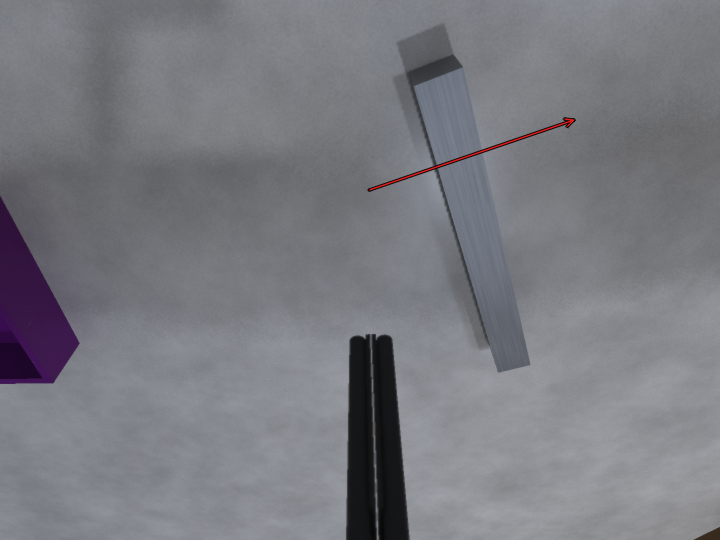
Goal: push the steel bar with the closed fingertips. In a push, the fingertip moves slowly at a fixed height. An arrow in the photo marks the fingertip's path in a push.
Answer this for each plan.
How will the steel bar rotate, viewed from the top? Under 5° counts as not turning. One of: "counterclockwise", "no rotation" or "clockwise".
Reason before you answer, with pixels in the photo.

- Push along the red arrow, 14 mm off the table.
Center of mass: (480, 243)
Path: (369, 189) to (573, 120)
Looking along the push, its line passes 47 mm left of the center of mass.
Pushing on the left turns it clockwise.
Answer: clockwise
